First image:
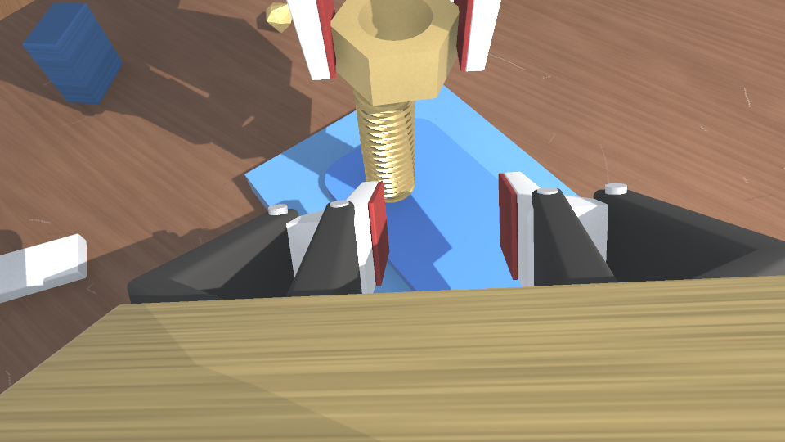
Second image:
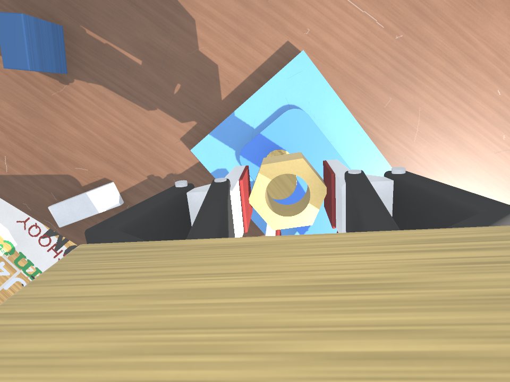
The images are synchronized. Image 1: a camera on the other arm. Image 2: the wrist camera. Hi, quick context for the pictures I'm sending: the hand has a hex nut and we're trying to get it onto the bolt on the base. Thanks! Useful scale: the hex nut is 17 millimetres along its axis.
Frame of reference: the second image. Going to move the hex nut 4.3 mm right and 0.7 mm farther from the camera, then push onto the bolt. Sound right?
No. That move goes the wrong way. Move the hex nut 4.3 mm left and 0.7 mm farther from the camera. Then slide it straight on.
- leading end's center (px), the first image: [397, 65]
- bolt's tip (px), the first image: [384, 86]
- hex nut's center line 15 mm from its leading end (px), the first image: [395, 22]
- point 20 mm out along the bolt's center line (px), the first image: [380, 33]
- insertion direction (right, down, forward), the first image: [0.04, 0.53, 0.85]
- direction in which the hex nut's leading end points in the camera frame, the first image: [0.04, 0.53, 0.85]
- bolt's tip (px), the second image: [278, 183]
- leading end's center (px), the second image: [286, 185]
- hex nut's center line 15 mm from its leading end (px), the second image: [287, 194]
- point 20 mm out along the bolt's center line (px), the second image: [278, 194]
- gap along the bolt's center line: 7.8 mm
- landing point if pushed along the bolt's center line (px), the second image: [286, 181]
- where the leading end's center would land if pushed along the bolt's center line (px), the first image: [397, 84]
